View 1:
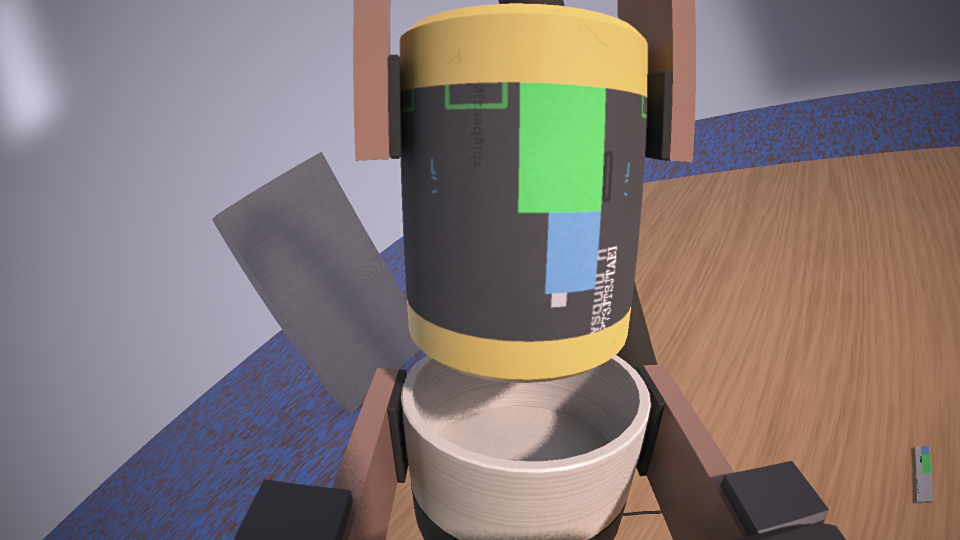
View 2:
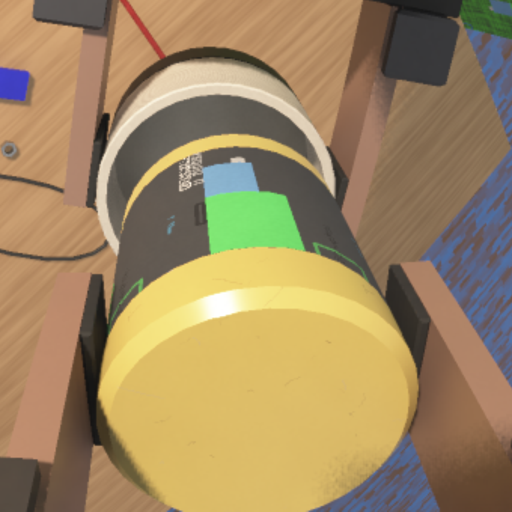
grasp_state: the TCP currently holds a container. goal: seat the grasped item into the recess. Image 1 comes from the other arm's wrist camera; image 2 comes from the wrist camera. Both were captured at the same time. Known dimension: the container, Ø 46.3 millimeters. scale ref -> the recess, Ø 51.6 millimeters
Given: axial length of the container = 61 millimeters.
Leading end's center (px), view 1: (518, 329)
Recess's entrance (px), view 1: (526, 385)
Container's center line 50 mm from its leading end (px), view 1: (523, 87)
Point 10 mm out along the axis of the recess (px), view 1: (528, 346)
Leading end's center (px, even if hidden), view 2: (230, 232)
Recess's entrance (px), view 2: (216, 200)
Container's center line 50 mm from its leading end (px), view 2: (254, 381)
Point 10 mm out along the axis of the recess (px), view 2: (219, 219)
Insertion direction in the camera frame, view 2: [-0.03, -0.29, 0.96]
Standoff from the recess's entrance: 13.6 mm
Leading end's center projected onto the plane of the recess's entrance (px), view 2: (226, 205)
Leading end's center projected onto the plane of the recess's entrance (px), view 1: (515, 383)
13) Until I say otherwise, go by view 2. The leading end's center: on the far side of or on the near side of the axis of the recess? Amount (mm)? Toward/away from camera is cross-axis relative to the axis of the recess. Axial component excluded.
Far side, 1.5 mm
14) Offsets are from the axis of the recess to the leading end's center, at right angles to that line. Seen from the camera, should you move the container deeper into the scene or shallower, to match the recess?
Shallower
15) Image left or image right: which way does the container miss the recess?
Image right
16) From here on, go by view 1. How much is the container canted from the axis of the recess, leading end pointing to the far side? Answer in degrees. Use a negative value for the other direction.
0
